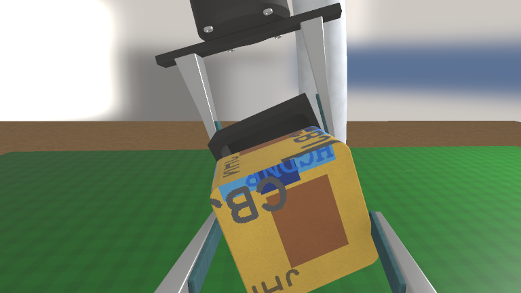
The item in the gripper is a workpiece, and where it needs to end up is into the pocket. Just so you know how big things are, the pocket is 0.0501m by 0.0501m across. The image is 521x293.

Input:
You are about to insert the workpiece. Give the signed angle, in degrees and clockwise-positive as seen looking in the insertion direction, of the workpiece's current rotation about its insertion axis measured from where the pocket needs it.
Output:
+7°
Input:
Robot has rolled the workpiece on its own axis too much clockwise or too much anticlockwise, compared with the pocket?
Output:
clockwise
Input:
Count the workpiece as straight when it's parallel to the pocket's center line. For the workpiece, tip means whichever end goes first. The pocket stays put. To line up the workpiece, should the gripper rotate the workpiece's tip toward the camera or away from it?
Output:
Rotate the tip 7° toward the camera.
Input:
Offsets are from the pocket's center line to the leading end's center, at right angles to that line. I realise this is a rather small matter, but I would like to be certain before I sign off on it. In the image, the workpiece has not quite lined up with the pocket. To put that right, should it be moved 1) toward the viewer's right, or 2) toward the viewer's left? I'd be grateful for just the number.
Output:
2
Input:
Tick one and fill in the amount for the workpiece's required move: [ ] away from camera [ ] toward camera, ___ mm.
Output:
Away from camera, 1.7 mm
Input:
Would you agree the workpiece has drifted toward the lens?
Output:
Yes
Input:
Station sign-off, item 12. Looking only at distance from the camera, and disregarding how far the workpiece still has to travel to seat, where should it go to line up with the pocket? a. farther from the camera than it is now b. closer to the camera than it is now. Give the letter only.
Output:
a
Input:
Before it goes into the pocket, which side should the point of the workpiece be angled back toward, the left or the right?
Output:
It should be angled back toward the right.
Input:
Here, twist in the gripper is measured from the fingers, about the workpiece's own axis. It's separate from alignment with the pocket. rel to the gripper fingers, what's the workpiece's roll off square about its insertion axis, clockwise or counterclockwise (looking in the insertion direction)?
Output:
counterclockwise
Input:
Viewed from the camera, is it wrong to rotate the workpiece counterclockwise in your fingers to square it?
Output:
Yes
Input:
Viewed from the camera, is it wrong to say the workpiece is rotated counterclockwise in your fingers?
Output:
No
